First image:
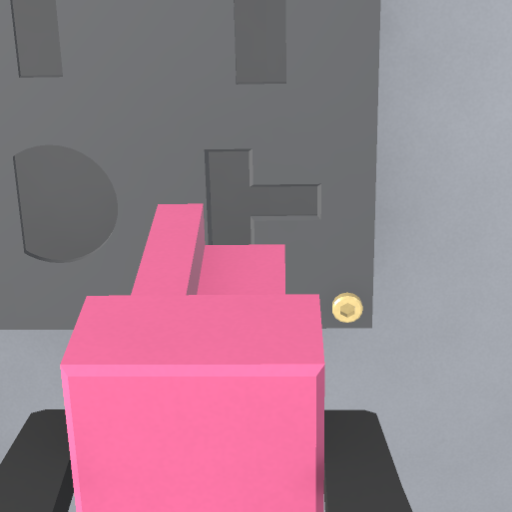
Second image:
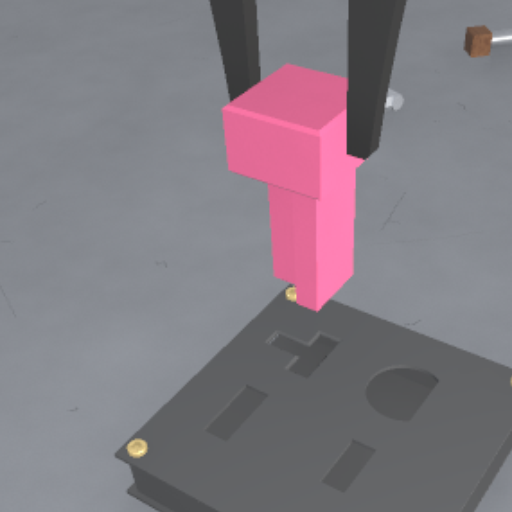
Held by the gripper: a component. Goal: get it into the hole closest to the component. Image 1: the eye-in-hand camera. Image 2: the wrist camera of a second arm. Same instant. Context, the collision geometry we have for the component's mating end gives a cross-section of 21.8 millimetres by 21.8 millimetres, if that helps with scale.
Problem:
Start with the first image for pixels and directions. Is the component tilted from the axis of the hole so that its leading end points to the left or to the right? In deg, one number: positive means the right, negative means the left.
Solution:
0
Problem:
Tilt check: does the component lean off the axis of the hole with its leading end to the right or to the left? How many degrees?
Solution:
0 deg
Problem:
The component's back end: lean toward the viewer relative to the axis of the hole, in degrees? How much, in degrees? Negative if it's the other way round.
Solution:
0
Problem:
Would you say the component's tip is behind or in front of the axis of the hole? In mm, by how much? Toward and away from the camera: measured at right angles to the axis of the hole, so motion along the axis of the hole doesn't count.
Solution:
2.0 mm in front
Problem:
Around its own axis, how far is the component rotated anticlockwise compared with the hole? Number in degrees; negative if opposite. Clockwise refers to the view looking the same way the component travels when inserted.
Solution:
0
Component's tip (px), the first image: (223, 258)
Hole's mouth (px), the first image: (263, 202)
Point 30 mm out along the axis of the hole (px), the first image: (261, 264)
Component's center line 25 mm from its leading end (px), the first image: (215, 326)
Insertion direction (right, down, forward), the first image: [0.05, -0.38, 0.92]
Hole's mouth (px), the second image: (297, 347)
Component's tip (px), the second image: (306, 284)
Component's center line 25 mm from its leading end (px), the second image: (305, 218)
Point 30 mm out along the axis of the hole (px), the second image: (294, 280)
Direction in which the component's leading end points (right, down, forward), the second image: [0.04, 0.66, 0.75]
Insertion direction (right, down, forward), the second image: [0.04, 0.66, 0.75]
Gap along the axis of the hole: 32.6 mm
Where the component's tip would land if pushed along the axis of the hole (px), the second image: (308, 357)
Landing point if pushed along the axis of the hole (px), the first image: (231, 191)
